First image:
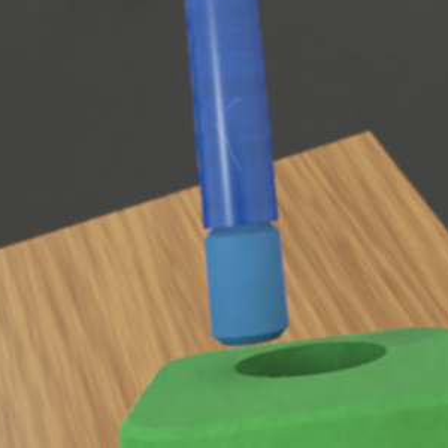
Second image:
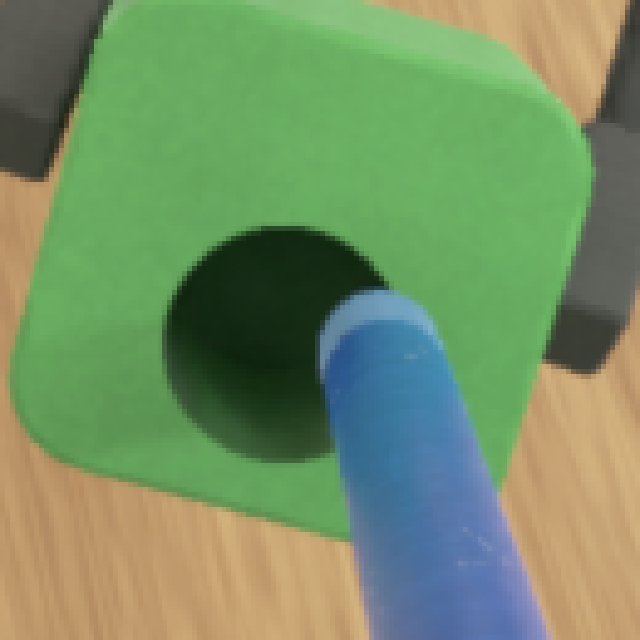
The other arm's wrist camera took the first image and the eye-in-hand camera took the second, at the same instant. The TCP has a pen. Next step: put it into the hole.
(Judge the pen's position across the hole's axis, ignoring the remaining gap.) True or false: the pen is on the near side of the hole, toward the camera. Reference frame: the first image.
True
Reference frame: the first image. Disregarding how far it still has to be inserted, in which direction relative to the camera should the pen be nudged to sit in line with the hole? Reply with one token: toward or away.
away
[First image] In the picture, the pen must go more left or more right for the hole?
More right
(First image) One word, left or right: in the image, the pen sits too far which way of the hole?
left
